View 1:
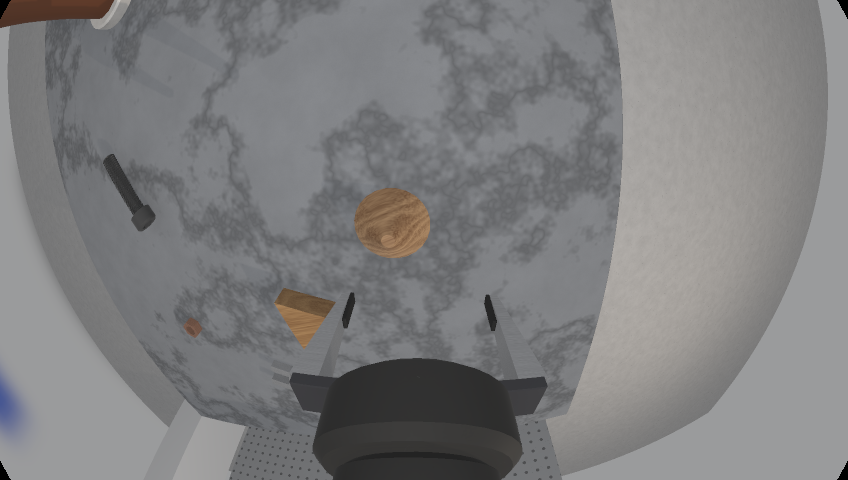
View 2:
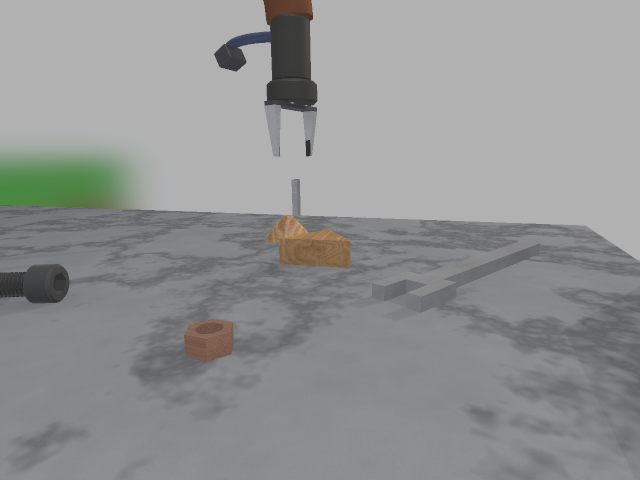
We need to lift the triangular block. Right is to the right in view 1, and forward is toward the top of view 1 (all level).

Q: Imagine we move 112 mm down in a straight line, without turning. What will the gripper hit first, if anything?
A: The cone
